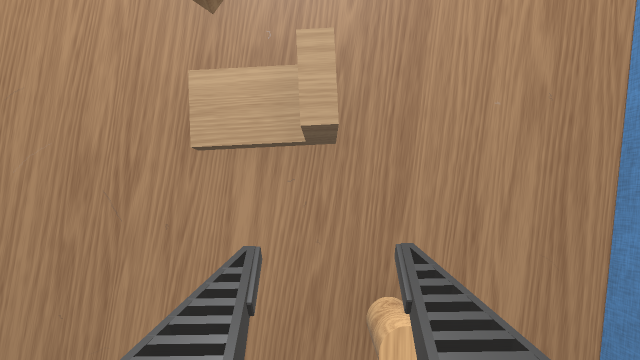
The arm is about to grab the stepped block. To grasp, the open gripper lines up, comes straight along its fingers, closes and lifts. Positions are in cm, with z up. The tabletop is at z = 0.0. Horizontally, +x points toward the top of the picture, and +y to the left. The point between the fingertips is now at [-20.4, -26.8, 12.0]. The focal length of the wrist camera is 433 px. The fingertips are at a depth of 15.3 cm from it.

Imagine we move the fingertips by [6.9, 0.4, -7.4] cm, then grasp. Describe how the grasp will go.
It's held firmly, and lifts cleanly.

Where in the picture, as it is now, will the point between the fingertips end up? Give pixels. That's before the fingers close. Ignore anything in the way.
[320, 104]
